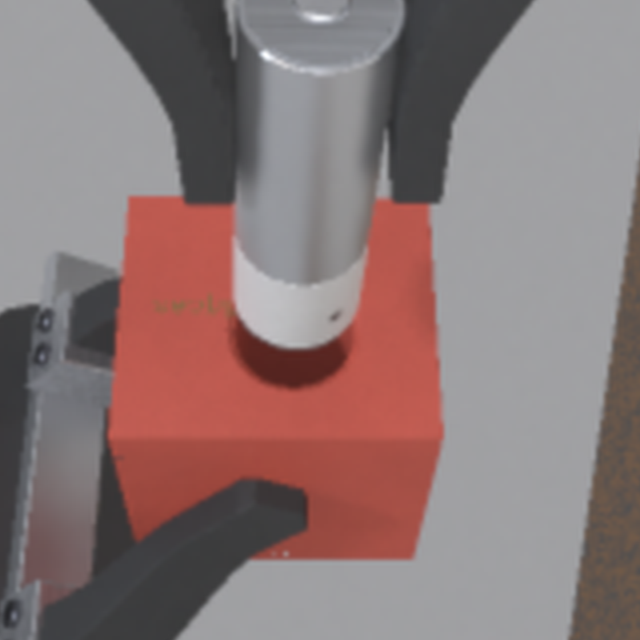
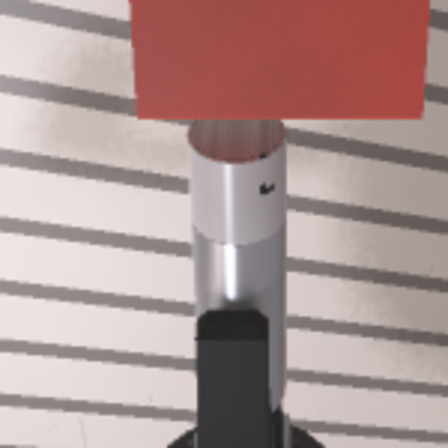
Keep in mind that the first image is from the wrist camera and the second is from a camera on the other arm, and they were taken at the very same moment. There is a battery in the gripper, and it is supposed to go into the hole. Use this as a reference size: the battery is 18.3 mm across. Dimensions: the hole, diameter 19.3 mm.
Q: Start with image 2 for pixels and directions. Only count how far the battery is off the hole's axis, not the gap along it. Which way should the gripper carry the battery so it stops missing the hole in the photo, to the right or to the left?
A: It should carry it to the right.
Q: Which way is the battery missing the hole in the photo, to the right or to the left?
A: It's missing it to the left.
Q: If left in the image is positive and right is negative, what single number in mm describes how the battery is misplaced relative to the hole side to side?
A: +4.6 mm
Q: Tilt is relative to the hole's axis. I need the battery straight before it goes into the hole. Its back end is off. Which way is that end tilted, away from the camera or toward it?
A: Away from the camera.
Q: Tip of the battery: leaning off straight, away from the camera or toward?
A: Toward
